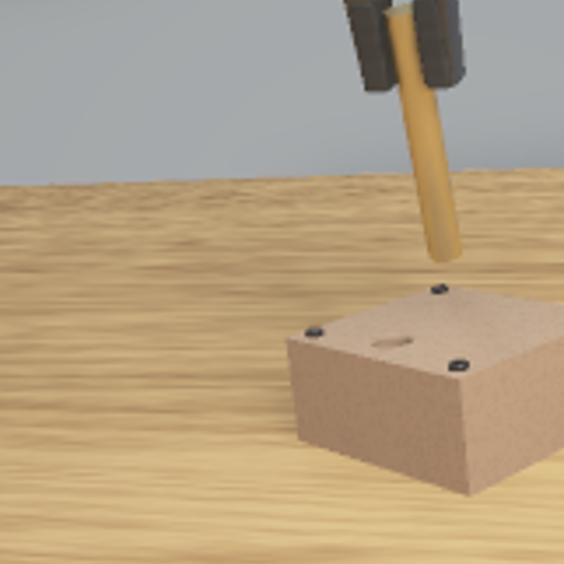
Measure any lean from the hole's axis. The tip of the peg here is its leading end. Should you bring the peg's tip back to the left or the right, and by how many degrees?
The left, 5°
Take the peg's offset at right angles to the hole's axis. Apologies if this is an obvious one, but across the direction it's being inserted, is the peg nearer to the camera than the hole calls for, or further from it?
further
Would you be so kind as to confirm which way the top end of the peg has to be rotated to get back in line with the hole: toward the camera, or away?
Away
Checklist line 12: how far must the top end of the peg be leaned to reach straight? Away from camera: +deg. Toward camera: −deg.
14°
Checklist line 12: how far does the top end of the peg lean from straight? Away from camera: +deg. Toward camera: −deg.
-14°
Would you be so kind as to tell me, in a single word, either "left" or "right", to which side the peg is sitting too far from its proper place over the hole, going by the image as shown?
right
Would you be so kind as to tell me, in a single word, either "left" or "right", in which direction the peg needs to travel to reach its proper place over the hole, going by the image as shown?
left
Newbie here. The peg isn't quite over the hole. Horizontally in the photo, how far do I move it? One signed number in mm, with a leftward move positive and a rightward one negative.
+17 mm
